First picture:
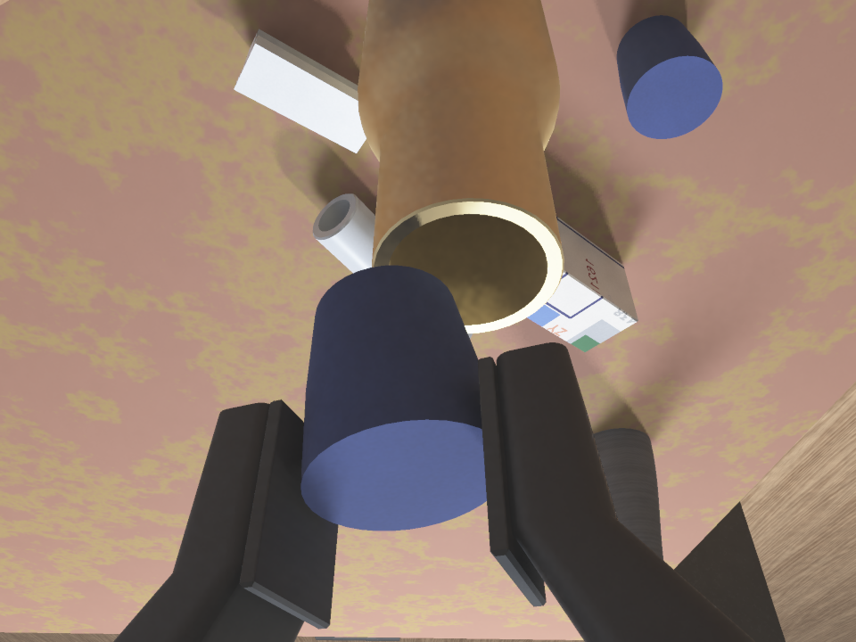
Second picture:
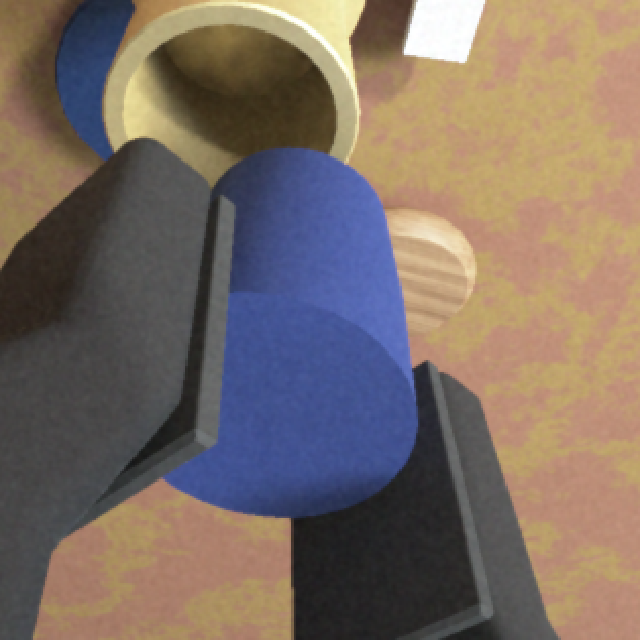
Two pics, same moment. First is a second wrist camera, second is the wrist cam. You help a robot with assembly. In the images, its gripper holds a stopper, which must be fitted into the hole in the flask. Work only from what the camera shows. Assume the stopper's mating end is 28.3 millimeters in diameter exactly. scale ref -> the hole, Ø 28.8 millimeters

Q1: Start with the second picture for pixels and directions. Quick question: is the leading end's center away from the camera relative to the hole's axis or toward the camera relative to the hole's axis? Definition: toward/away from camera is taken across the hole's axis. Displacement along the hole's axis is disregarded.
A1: Away
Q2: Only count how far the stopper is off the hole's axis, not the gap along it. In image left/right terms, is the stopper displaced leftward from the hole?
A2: No
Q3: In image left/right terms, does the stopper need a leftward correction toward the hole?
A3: Yes
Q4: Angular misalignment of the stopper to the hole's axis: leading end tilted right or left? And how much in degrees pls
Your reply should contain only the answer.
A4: 7° right
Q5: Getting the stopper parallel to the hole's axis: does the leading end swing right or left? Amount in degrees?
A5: 7° left
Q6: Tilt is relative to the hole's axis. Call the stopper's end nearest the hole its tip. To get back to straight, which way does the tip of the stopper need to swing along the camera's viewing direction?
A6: Toward the camera
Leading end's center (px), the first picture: (386, 318)
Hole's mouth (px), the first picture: (467, 274)
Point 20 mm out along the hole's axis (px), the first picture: (472, 364)
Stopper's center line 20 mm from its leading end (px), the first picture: (398, 410)
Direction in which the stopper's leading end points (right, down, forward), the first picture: [-0.14, -0.72, 0.68]
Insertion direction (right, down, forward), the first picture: [0.00, -0.77, 0.64]
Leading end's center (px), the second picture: (294, 229)
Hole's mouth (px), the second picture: (230, 123)
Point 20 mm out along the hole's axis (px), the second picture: (219, 215)
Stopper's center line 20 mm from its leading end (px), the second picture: (276, 328)
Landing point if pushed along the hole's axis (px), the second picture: (294, 194)
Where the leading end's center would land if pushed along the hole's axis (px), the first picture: (387, 285)
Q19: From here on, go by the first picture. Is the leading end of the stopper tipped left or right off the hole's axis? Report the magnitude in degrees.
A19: 8° left
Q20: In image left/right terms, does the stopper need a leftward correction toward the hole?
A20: No
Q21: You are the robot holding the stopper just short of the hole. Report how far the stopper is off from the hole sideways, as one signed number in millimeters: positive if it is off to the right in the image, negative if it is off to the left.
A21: -15 mm
